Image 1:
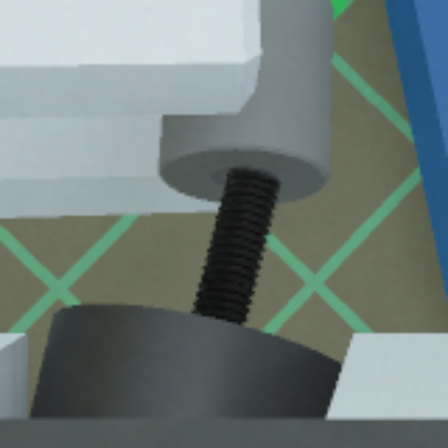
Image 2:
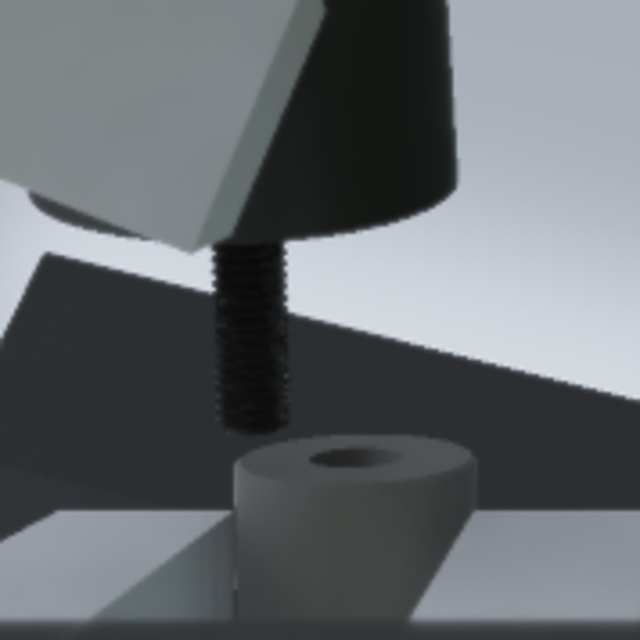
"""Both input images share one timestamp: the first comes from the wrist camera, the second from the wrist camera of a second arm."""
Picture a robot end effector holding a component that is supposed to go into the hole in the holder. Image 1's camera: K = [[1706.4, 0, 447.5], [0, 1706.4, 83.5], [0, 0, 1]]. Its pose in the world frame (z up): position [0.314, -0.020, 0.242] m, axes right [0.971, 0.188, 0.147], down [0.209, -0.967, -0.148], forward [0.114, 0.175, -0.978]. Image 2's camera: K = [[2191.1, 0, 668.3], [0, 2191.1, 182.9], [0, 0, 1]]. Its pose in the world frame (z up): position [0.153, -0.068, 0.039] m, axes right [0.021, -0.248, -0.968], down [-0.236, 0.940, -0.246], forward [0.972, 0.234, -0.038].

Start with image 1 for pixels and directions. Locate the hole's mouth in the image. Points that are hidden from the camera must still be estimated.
(243, 178)
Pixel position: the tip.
(255, 176)
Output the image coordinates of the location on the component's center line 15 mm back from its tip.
(221, 310)
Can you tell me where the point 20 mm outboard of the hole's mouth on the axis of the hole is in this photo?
(234, 354)
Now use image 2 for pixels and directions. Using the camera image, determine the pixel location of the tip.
(254, 422)
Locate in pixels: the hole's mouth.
(355, 457)
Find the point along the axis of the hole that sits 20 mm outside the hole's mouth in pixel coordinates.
(351, 206)
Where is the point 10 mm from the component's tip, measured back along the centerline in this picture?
(250, 303)
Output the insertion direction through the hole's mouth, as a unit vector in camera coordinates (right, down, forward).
[0.00, 1.00, 0.09]
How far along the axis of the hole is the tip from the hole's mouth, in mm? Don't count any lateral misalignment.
3 mm
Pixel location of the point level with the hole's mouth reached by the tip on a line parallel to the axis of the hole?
(254, 455)
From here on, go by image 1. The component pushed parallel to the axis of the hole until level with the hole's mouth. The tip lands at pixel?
(256, 153)
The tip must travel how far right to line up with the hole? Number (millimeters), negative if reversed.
-1
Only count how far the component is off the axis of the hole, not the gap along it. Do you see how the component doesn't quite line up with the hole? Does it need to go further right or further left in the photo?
It needs to go further left.
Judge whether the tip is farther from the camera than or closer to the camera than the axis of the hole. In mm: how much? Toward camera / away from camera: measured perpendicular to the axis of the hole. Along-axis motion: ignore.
8 mm closer
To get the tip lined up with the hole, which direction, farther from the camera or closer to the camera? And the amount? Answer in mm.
8 mm farther
